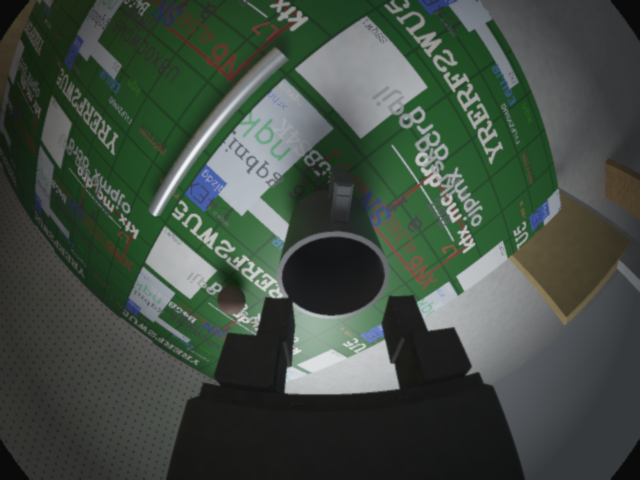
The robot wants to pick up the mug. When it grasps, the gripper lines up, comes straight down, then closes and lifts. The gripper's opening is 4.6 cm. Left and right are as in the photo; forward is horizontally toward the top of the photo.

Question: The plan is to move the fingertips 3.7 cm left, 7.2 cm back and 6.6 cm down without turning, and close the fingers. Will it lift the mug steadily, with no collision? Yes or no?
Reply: No

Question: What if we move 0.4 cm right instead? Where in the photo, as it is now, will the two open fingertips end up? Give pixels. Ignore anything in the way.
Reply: [302, 311] and [392, 309]

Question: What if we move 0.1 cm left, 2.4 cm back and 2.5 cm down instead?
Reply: [298, 308] and [369, 308]
